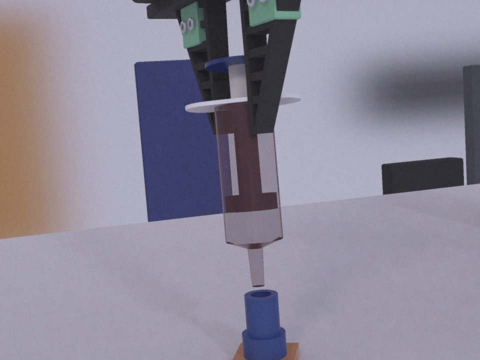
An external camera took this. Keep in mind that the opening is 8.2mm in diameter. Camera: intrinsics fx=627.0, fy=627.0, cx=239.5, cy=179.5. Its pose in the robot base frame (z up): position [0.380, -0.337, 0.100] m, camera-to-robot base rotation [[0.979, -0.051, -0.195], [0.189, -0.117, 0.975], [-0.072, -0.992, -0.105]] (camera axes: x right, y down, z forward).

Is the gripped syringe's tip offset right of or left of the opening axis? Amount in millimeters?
left, 1 mm

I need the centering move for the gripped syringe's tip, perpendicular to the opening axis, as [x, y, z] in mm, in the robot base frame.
[-0.6, 7.8, 0.0]

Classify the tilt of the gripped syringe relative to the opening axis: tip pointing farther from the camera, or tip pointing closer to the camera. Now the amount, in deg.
closer, 6.0 degrees

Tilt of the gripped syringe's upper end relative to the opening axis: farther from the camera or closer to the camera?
farther

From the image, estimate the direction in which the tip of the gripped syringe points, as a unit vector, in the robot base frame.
[0.03, -0.10, -0.99]

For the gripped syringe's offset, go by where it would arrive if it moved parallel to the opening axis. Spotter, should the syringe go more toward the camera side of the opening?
No

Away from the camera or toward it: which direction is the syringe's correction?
Away from the camera.

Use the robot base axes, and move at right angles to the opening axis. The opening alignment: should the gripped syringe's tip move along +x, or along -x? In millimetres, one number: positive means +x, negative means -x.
-1

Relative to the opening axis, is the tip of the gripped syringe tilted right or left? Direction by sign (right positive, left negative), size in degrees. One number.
0.8

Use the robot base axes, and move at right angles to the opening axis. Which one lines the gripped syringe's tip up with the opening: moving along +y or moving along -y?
+y
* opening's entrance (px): (261, 294)
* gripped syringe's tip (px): (258, 286)
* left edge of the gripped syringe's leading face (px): (252, 286)
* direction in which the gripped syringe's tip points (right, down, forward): [0.08, 1.00, 0.00]
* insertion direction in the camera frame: [0.07, 0.99, 0.10]
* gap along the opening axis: 6 mm
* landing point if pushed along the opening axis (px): (259, 300)
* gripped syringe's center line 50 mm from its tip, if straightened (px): (249, 155)
